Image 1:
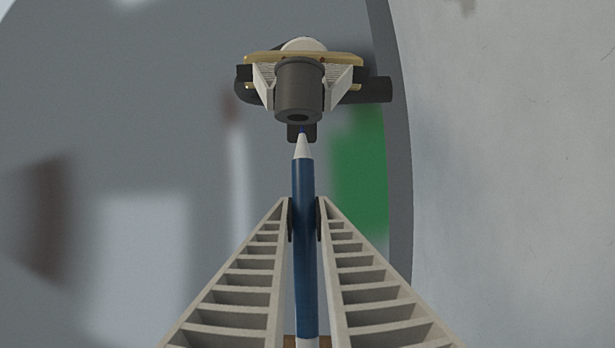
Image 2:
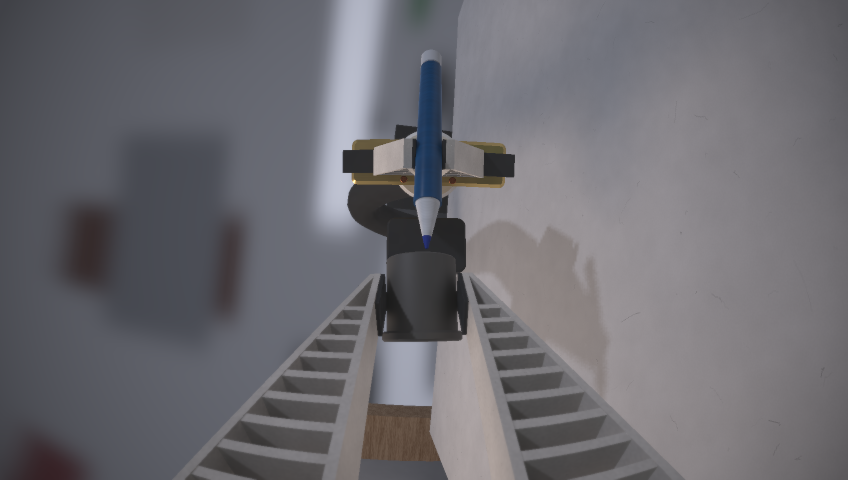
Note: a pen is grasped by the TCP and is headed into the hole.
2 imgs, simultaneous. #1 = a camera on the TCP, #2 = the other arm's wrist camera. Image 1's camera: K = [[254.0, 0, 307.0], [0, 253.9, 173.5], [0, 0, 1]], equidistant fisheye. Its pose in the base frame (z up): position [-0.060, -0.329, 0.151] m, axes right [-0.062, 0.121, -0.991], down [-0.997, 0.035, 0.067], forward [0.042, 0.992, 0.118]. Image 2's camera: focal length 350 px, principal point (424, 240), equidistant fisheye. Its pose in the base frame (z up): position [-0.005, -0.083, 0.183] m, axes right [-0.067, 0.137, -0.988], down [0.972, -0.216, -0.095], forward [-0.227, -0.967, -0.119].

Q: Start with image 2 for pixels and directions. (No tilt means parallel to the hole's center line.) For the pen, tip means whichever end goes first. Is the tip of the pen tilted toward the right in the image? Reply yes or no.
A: no

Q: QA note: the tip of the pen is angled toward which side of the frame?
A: Left

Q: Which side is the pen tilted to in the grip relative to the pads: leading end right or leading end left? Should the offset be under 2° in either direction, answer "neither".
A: neither

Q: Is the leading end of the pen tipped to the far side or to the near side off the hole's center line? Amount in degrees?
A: near side, 8°
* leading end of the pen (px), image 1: (301, 126)
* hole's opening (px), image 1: (298, 117)
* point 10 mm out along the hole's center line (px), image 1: (297, 136)
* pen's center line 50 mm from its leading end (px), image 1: (304, 226)
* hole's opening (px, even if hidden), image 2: (421, 260)
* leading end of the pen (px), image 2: (426, 248)
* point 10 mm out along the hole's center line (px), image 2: (420, 233)
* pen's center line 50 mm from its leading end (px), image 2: (429, 141)
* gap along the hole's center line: 3.9 mm
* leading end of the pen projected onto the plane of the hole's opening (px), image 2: (426, 259)
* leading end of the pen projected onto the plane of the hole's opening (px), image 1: (302, 118)

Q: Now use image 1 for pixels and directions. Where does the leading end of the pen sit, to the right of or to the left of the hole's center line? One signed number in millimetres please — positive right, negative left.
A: +2.0

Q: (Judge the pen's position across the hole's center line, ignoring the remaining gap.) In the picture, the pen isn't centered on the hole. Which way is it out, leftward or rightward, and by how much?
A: Rightward, 2.0 mm
